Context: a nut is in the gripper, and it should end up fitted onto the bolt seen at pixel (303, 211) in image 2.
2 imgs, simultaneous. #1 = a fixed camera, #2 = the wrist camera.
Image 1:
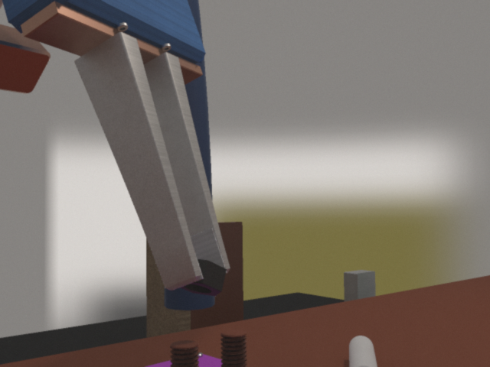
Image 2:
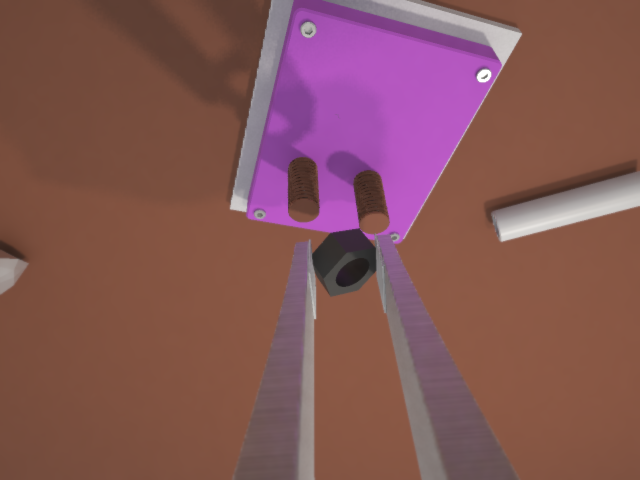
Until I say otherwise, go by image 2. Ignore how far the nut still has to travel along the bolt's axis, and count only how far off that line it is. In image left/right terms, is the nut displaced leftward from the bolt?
No

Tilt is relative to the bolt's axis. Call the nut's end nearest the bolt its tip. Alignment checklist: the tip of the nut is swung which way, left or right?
left
